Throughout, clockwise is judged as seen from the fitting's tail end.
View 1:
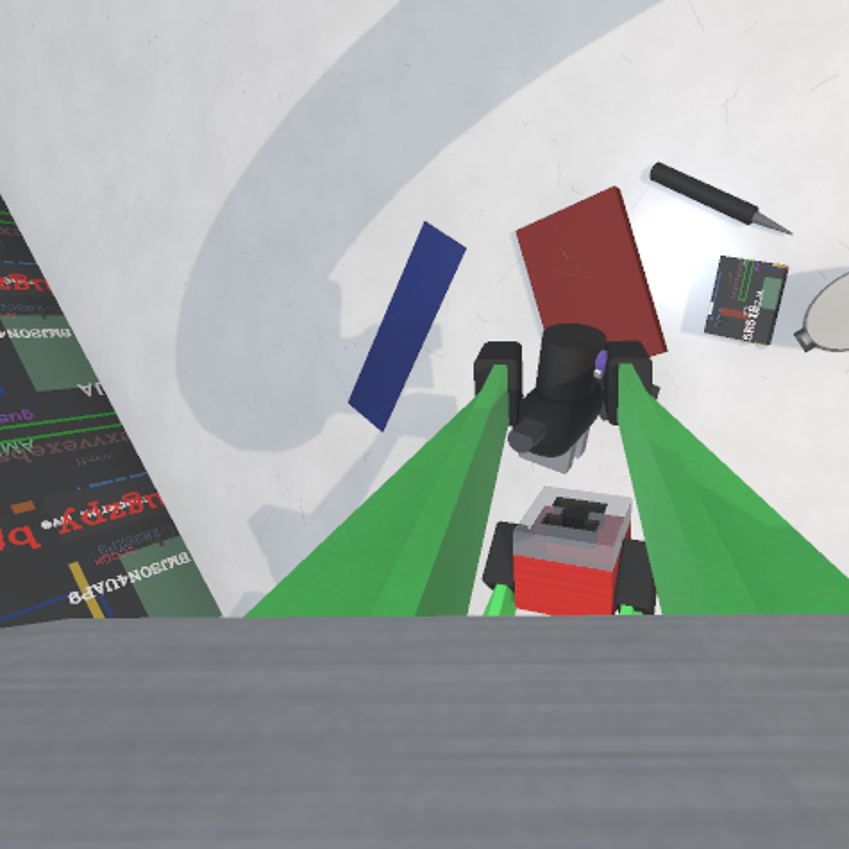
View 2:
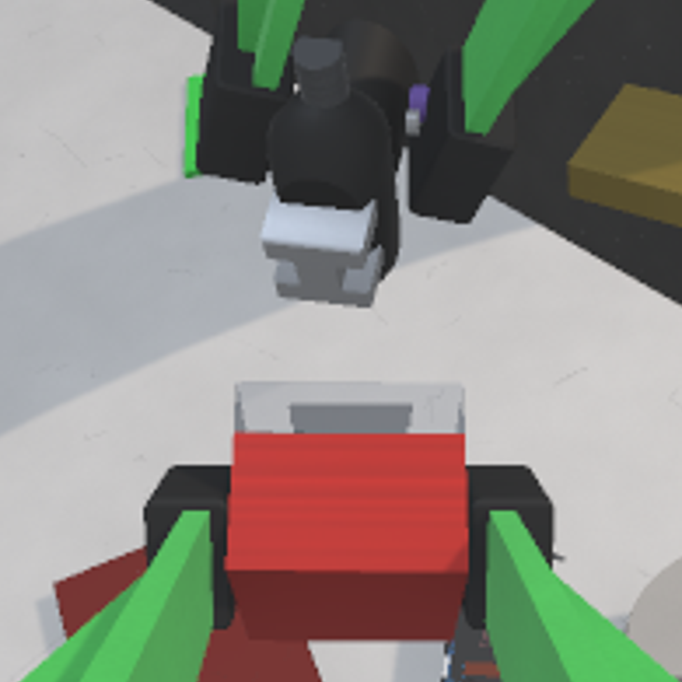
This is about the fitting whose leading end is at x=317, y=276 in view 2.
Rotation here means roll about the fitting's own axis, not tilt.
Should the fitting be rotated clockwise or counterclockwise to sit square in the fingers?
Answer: counterclockwise
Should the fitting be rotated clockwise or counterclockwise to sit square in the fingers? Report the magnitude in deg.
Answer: counterclockwise, 23 deg
